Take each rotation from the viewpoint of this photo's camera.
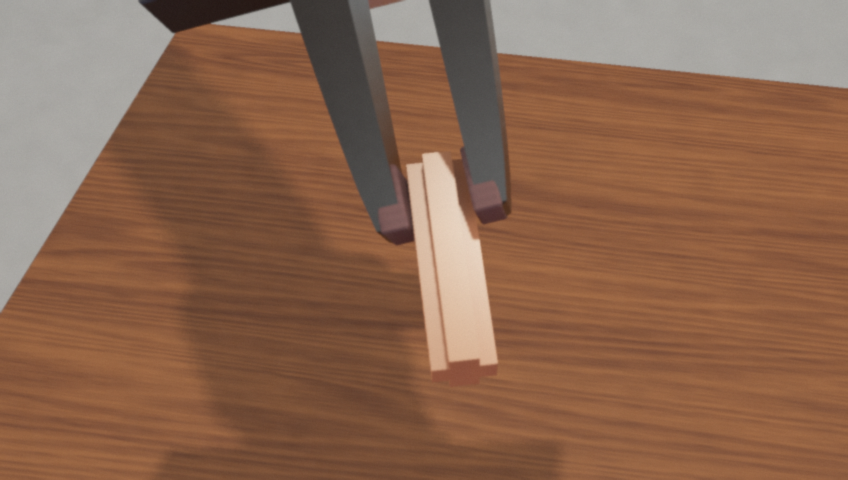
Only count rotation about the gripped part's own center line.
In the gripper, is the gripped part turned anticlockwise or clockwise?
Clockwise
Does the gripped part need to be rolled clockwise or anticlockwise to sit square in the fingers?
Anticlockwise
